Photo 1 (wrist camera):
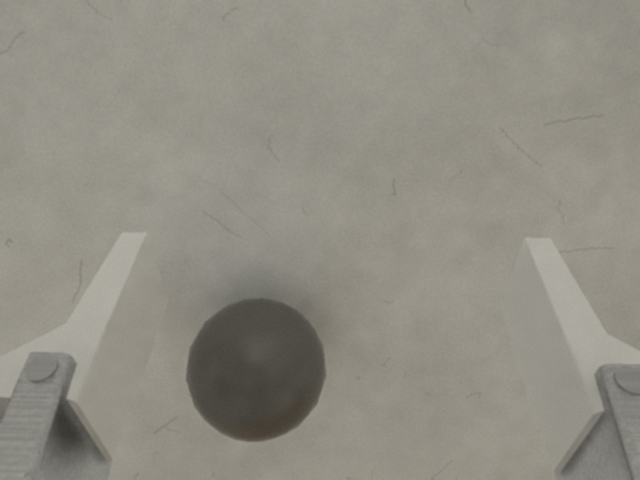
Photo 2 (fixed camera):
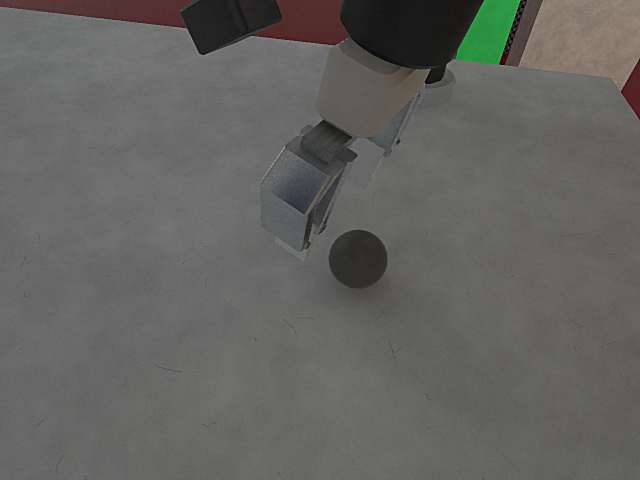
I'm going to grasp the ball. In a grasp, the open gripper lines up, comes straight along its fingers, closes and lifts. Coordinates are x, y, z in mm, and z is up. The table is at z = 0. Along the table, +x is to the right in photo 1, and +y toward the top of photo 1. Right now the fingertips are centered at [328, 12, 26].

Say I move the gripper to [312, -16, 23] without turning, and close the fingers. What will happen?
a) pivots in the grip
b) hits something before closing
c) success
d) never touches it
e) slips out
c
